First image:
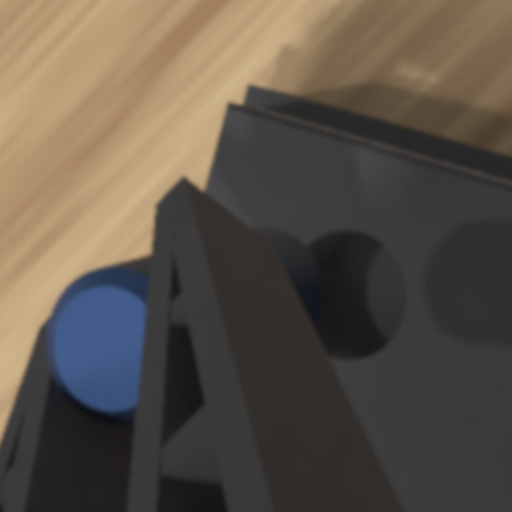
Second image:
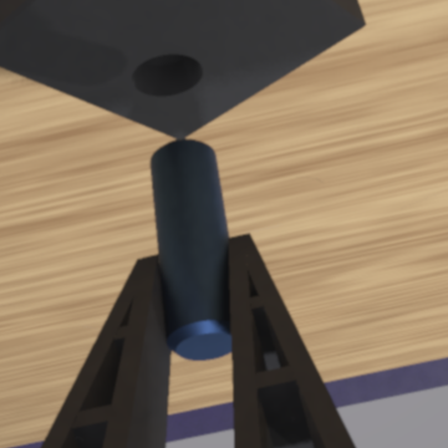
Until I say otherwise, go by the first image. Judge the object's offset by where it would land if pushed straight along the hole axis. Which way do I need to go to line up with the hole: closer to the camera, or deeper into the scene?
Closer to the camera.
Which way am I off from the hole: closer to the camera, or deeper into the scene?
Deeper into the scene.
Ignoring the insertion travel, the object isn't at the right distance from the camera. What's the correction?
Bring it closer to the camera.
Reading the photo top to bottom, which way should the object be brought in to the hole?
Toward the bottom
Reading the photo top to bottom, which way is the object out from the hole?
Toward the top
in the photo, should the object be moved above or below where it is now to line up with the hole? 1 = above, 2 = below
2
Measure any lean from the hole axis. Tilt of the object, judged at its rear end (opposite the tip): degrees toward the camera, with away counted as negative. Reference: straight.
6°
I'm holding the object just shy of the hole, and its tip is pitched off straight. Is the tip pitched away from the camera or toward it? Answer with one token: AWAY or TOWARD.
AWAY
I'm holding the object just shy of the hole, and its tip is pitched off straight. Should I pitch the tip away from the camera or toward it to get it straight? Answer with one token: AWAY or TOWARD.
TOWARD
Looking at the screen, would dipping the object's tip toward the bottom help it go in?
Yes
